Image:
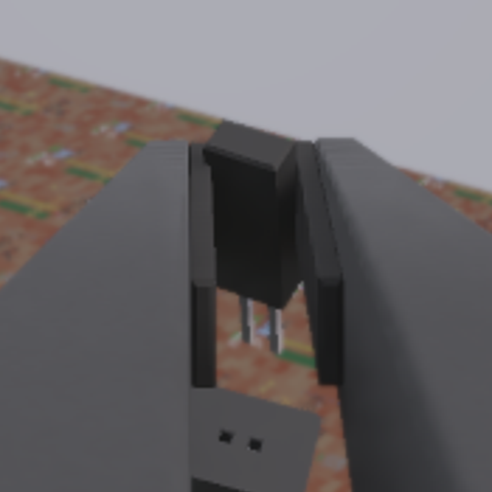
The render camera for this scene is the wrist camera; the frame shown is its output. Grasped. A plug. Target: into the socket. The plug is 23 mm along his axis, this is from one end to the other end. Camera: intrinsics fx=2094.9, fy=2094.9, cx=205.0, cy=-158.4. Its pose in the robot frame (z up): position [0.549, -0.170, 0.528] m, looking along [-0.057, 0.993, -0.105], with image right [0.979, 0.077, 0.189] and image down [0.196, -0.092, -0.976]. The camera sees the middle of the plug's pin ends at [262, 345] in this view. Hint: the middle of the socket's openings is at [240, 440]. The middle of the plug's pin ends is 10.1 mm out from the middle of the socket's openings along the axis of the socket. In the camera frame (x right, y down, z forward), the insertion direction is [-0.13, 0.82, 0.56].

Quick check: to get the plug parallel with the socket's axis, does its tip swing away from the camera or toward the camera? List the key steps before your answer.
If it were straight, the plug would be seen about 43° from end-on
It's seen about 40° from end-on
Its tail end leans 43 - 40 = 3° toward the camera, so its tip points away from the camera
Answer: toward
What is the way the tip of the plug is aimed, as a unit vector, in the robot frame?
[0.18, 0.51, -0.84]
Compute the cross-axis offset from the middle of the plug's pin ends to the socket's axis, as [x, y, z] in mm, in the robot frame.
[-0.2, -1.3, -0.7]
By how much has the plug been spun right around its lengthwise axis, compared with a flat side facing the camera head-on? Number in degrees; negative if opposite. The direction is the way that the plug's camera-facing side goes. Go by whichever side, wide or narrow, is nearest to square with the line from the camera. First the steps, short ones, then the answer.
Across its tip, its midline runs from [244, 338] to [280, 351]
Square to the camera, that would run from [242, 346] to [282, 343]
So it's rolled about 29° left
Answer: -29
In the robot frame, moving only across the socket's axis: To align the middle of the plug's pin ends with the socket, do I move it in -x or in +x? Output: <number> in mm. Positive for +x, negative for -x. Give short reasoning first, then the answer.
Move right ≈ -0.2 mm, along [1.00, -0.02, -0.01]
Move away from the camera ≈ -1.5 mm, along [0.02, 0.88, 0.47]
x: -0.2 × 1.0 + -1.5 × 0.02 = -0.2 mm
Answer: -0.2
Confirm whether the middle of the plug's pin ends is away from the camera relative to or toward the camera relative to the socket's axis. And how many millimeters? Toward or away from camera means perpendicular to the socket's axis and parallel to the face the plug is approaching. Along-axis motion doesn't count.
away, 1.5 mm
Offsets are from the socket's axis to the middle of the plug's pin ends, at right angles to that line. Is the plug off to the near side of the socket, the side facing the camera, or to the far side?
far
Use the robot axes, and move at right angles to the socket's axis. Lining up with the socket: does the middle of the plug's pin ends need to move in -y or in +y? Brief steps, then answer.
Move right ≈ -0.2 mm, along [1.00, -0.02, -0.01]
Move away from the camera ≈ -1.5 mm, along [0.02, 0.88, 0.47]
y: -0.2 × -0.02 + -1.5 × 0.88 = -1.3 mm
Answer: -y
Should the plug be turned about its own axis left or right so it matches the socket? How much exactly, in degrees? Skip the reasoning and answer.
right, 14°
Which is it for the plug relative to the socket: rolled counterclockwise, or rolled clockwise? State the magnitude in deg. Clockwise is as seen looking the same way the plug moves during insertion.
clockwise, 14°
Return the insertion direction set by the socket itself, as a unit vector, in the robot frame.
[0.00, 0.47, -0.88]
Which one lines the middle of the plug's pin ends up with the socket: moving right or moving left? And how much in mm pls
left, 0.2 mm
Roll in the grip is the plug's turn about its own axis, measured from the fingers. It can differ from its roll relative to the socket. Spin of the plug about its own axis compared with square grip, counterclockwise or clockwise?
clockwise
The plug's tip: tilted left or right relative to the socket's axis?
right
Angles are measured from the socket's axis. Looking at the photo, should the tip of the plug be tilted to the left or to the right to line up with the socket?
To the left.
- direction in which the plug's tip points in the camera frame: [0.06, 0.81, 0.59]
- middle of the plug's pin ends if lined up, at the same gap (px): [257, 358]
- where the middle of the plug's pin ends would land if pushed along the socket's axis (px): [245, 426]
